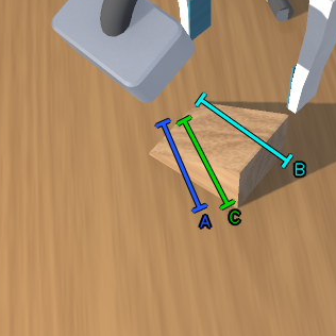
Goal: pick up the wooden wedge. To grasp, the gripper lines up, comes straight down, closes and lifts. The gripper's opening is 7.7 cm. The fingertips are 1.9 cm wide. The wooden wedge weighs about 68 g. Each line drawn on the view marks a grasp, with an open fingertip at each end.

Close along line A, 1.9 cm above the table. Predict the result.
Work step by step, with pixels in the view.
Open fingertips: [163, 123] and [199, 208]
Way in: clear.
The fingers overlap it by 0.7 cm from their tips.
They meet a corner or a slope.
That's too steep for friction to hold.
Answer: It slips out of the fingers as they lift.
